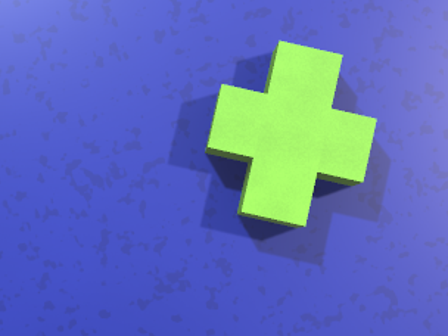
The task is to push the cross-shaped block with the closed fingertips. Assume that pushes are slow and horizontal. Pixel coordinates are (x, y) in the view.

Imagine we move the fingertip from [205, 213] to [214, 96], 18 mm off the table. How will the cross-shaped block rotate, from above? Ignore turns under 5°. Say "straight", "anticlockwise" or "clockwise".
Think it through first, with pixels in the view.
In the view, it goes mostly up.
The center of mass is at [288, 136].
The push's line passes left of the center of mass.
Pushing up, left of the center of mass, turns it clockwise.
Answer: clockwise
